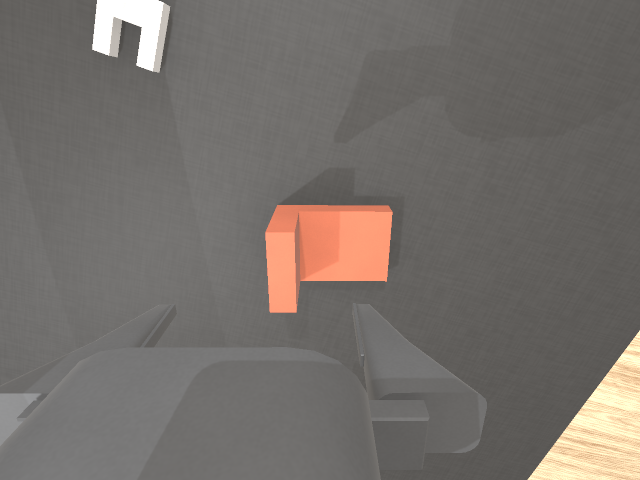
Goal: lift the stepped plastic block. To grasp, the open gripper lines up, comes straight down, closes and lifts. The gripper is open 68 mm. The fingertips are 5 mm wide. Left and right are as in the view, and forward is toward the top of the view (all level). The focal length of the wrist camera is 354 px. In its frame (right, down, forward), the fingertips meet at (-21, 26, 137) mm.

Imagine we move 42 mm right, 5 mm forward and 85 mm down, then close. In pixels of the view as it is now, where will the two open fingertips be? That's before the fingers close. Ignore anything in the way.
(299, 224) and (412, 224)

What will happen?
A finger hits the stepped plastic block on the way in.
